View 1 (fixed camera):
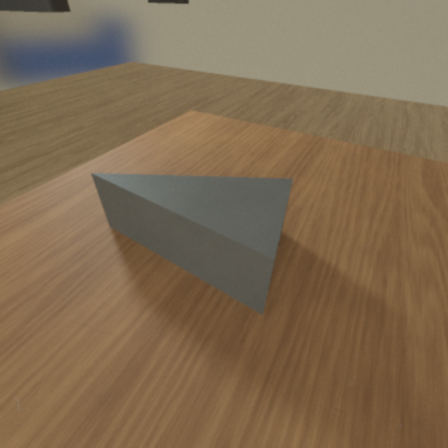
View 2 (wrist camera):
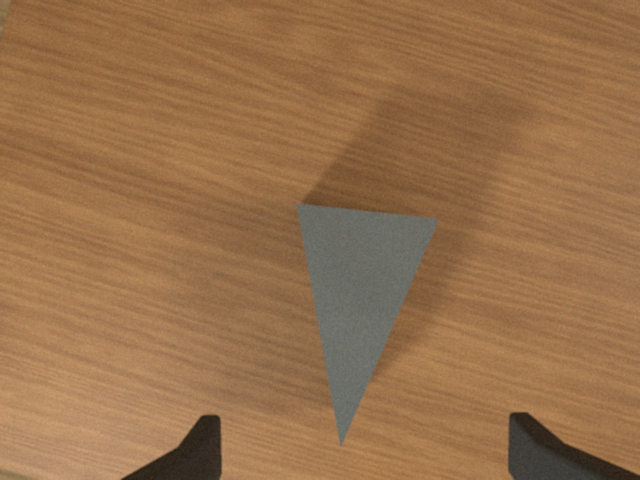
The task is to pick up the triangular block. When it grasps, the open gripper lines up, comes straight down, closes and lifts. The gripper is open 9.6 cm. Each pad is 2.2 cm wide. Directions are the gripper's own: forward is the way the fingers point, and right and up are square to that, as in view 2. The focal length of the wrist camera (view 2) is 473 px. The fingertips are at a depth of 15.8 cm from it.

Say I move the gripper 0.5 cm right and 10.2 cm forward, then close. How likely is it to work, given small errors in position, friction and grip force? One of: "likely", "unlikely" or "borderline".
likely

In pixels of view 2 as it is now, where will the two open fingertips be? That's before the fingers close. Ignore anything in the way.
(269, 352) and (443, 350)

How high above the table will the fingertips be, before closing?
2.5 cm
